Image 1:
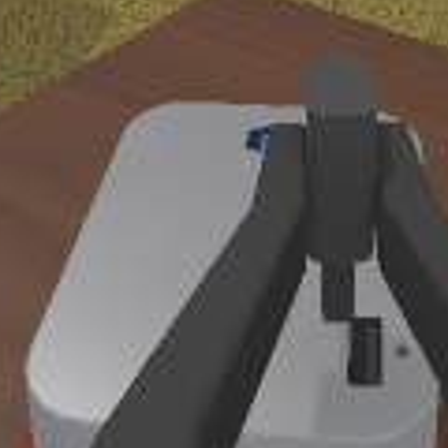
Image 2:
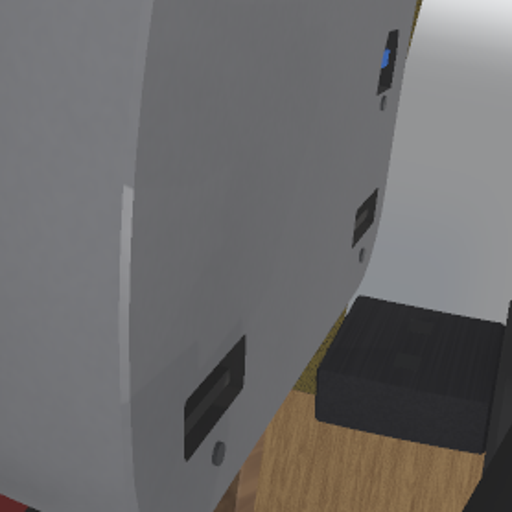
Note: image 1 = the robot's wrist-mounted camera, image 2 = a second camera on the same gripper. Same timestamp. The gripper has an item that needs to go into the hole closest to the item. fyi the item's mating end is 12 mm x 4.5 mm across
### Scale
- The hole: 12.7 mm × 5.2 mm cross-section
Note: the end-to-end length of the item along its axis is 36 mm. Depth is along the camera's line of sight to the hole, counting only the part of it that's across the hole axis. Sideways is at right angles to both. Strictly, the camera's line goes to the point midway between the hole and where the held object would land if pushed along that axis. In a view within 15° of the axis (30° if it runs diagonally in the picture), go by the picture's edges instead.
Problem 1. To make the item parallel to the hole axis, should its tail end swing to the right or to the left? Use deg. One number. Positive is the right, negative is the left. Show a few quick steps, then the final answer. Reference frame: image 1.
Tip at (336, 292)
30 mm back along its center line: (339, 122)
If it were straight, that would be at (341, 122)
The difference has a component of 1.2 px to the left
At about 7.21 px/mm, that's 1.2 / 7.21 = 0.2 mm
Its tail end leans asin(0.2 / 30) = 0° that way
=> 0

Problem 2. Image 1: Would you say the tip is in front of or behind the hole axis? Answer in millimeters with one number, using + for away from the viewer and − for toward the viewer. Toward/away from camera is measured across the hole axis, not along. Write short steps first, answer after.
Image 1: tip at (336, 292), hole at (365, 350)
Image 2: tip at (336, 353), hole at (216, 394)
Let g be the gap along the axis, d the offset away from image 1's camera, and s the offset to the right in image 1
s ≈ -4.8 mm
In image 1 it looks 7.4 mm out along the axis: 0.68 g + 0.73 d + 0.02 s = 7.4
In image 2 it looks 7.9 mm out along the axis: 0.95 g + 0.26 d + 0.16 s = 7.9
Solving: g = 8.5 mm, d = 2.4 mm
=> 2.4

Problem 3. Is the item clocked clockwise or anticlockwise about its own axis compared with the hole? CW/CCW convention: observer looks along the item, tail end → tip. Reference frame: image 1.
Anticlockwise

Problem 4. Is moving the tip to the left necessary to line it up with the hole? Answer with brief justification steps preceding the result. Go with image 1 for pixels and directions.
Tip at (336, 292), hole at (365, 350)
Gap along the axis ≈ 8.5 mm
Pushed straight in, it lands at (334, 335)
Its miss has a component of 31.4 px to the left
Scale that way ≈ 6.58 px/mm
Offset = 31.4 / 6.58 = 4.8 mm
=> No

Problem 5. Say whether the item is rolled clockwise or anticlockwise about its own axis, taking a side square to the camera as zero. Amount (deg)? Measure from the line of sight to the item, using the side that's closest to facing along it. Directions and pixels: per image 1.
4° anticlockwise
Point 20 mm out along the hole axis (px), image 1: (370, 243)
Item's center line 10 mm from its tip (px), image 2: (468, 380)
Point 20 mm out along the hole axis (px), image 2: (477, 454)
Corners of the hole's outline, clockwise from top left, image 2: (246, 331), (244, 387), (184, 465), (183, 403)
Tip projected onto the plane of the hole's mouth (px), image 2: (230, 326)
